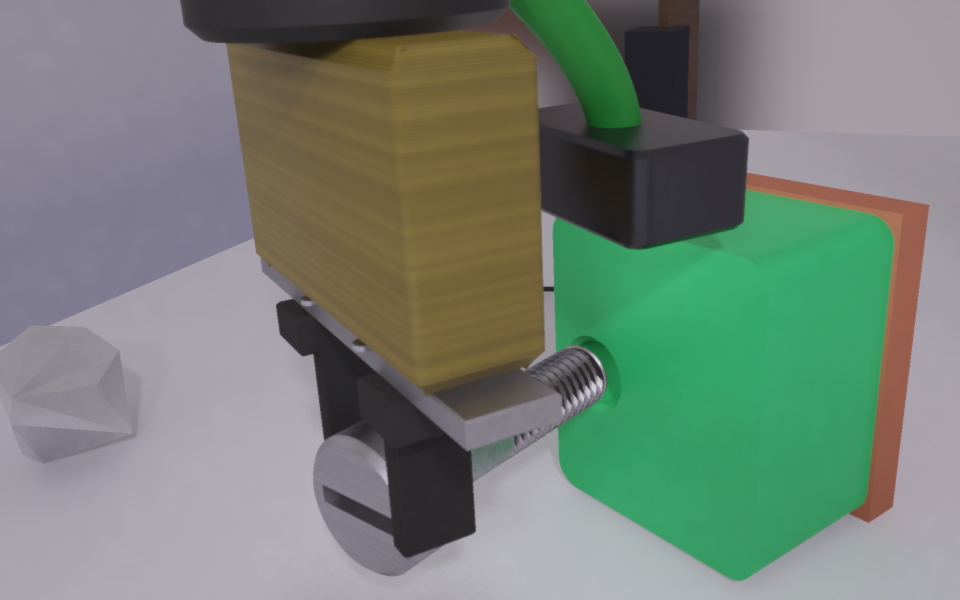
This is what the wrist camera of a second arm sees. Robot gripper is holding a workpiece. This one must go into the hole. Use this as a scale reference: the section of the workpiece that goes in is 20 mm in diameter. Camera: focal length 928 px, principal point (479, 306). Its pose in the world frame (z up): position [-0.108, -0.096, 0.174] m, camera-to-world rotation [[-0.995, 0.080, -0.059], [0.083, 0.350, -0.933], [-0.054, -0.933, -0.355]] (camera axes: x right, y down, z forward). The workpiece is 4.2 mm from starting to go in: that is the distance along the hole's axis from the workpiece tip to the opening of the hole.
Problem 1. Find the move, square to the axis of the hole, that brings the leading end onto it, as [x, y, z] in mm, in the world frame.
[0.0, 0.0, -1.6]

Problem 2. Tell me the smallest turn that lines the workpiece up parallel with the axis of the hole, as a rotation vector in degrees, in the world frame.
[0, 0, -12]

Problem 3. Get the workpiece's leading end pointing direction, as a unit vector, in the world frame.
[-0.72, -0.69, 0.01]

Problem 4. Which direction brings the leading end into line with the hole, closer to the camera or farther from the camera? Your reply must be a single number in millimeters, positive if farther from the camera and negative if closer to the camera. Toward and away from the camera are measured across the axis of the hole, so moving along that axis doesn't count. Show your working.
Leading end at (582, 373), hole at (592, 374)
Gap along the axis ≈ 4.2 mm
Pushed straight in, it lands at (592, 369)
Its miss has a component of 1.6 px closer to the camera
Scale that way ≈ 1.95 px/mm
Offset = 1.6 / 1.95 = 0.8 mm
Answer: 0.8

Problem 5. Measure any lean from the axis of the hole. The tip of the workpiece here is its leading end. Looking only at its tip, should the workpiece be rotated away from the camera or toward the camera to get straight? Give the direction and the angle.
Toward the camera, 10°

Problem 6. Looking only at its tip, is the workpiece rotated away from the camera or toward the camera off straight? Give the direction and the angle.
Away from the camera, 10°

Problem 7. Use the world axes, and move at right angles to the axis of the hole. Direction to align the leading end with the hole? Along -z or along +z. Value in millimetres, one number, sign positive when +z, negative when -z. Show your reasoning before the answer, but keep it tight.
Move down in the image ≈ 1.3 mm, along [-0.28, 0.46, -0.84]
Move farther from the camera ≈ 0.8 mm, along [0.45, -0.72, -0.54]
z: 1.3 × -0.84 + 0.8 × -0.54 = -1.5 mm
Answer: -1.5
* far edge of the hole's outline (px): (574, 381)
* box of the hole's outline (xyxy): [570, 341, 616, 406]
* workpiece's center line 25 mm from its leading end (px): (533, 403)
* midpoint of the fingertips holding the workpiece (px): (396, 497)
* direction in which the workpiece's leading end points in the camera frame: [0.66, -0.30, 0.69]
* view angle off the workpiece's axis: 43°
